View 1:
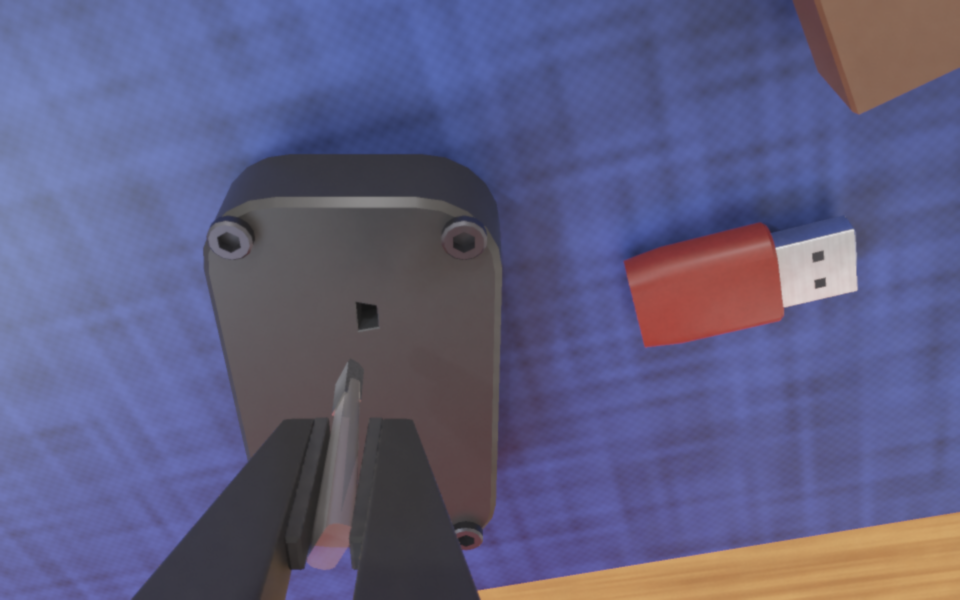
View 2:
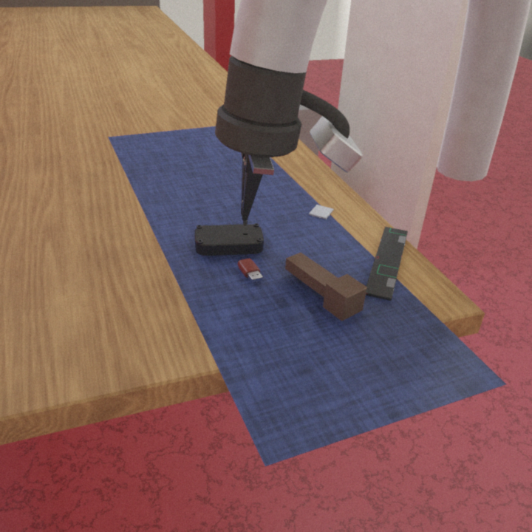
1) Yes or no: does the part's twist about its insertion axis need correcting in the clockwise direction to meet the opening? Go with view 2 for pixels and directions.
No
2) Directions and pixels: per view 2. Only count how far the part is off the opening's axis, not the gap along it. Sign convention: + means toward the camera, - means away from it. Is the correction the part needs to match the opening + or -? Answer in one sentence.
The correction is +.
